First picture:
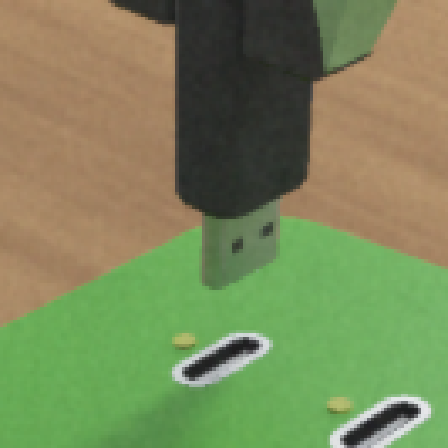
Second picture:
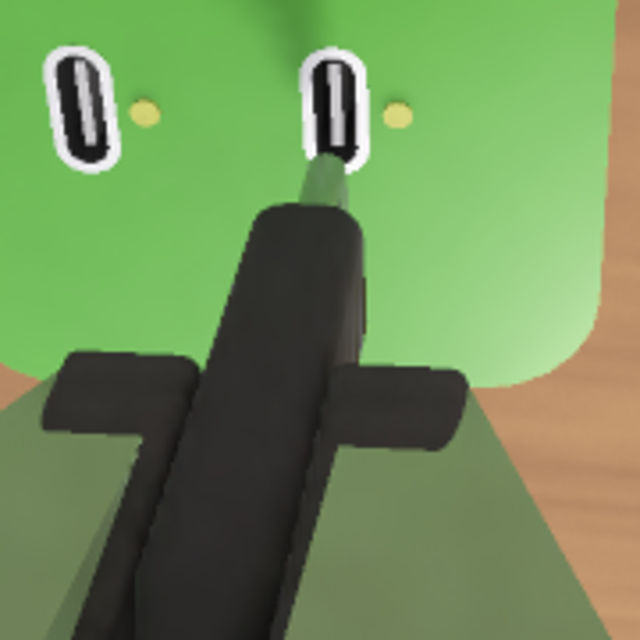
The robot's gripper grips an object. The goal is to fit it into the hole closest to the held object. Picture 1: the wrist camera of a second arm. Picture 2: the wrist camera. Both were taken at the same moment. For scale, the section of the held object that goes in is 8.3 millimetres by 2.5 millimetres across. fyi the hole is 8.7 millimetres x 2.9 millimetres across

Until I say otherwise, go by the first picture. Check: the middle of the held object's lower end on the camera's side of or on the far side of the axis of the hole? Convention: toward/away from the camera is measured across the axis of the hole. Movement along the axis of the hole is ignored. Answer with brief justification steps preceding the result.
The first picture: tip at (239, 270), hole at (221, 359)
The second picture: tip at (329, 203), hole at (335, 112)
Let g be the gap along the axis, d the offset away from the first picture's camera, and s the offset to the right in the first picture
s ≈ 1.7 mm
In the first picture it looks 7.0 mm out along the axis: 0.88 g + 0.47 d = 7.0
In the second picture it looks 0.6 mm across the axis (right is positive): 0.8 d - 0.6 s = 0.6
Solving: g = 6.9 mm, d = 2.0 mm
Answer: Far side
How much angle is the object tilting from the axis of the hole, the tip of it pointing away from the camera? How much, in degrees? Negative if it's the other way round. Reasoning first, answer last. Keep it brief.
If it were straight, the object would be seen about 64° from end-on
It's seen about 62° from end-on
Its back end leans 64 - 62 = 2° towards the camera, so its tip points away from the camera
Answer: +2
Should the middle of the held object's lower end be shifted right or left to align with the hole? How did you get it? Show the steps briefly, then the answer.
Tip at (239, 270), hole at (221, 359)
Gap along the axis ≈ 6.8 mm
Pushed straight in, it lands at (241, 346)
Its miss has a component of 19.9 px right
Scale that way ≈ 11.82 px/mm
Offset = 19.9 / 11.82 = 1.7 mm
Answer: Left
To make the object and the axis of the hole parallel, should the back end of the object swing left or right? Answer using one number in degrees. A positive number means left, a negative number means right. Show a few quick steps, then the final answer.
Tip at (239, 270)
10 mm back along its center line: (243, 152)
If it were straight, that would be at (236, 150)
The difference has a component of 6.2 px right
At about 12.7 px/mm, that's 6.2 / 12.7 = 0.5 mm
Its back end leans asin(0.5 / 10) = 3° that way, so its tip points left
Answer: +3
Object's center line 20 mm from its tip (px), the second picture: (271, 425)
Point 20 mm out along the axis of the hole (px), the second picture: (302, 304)
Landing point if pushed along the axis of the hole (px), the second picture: (339, 144)
